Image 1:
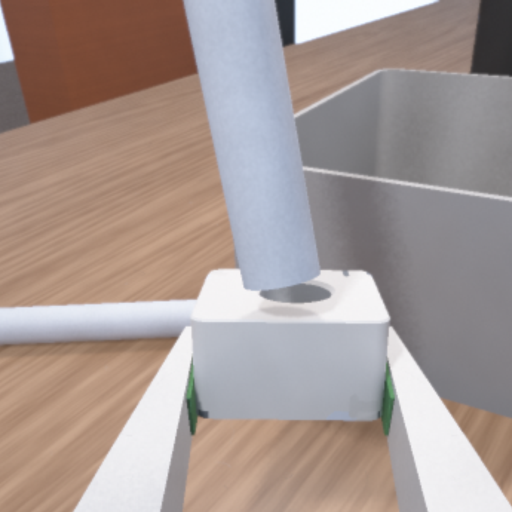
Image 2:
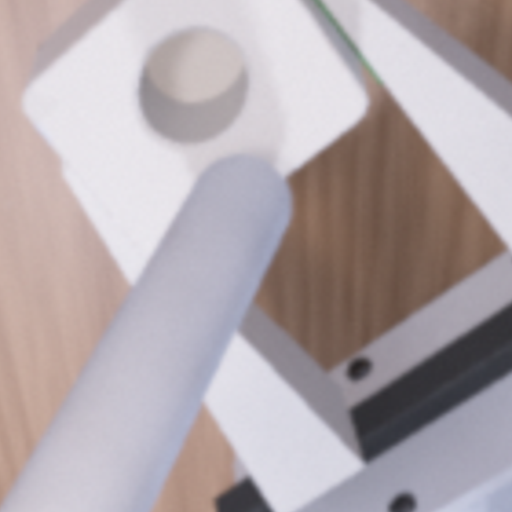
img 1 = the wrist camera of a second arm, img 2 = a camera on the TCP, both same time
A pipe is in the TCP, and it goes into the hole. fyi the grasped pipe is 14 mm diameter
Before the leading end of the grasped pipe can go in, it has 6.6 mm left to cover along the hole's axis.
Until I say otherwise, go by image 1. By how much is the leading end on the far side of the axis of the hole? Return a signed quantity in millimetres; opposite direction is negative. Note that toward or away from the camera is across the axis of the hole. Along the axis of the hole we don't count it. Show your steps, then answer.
Image 1: leading end at (281, 279), hole at (295, 290)
Image 2: leading end at (240, 205), hole at (192, 91)
Let g be the gap along the axis, d the offset away from image 1's camera, and s the offset to the right in image 1
s ≈ -2.6 mm
In image 1 it looks 1.8 mm out along the axis: 0.95 g + 0.31 d = 1.8
In image 2 it looks 14.4 mm out along the axis: 0.3 g - 0.73 d - 0.61 s = 14.4
Solving: g = 6.7 mm, d = -14.8 mm
=> -14.8
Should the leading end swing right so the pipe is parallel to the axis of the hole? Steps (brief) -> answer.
Leading end at (281, 279)
30 mm back along its center line: (248, 102)
If it were straight, that would be at (283, 97)
The difference has a component of 35.8 px left
At about 6.19 px/mm, that's 35.8 / 6.19 = 5.8 mm
Its tail end leans asin(5.8 / 30) = 11° that way, so its leading end points right
=> No
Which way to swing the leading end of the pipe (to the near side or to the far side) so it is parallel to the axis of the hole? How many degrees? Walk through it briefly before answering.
If it were straight, the pipe would be seen about 73° from end-on
It's seen about 80° from end-on
Its tail end leans 80 - 73 = 7° to the far side, so its leading end points to the near side
=> Far side, 7°
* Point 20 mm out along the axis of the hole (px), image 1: (296, 190)
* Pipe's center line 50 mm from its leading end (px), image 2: (144, 384)
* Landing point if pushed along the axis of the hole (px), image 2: (240, 187)
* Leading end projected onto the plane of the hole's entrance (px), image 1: (281, 314)
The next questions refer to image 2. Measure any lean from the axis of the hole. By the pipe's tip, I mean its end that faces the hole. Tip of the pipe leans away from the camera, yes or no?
No
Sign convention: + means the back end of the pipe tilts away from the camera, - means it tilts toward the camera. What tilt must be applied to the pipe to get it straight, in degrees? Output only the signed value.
-2
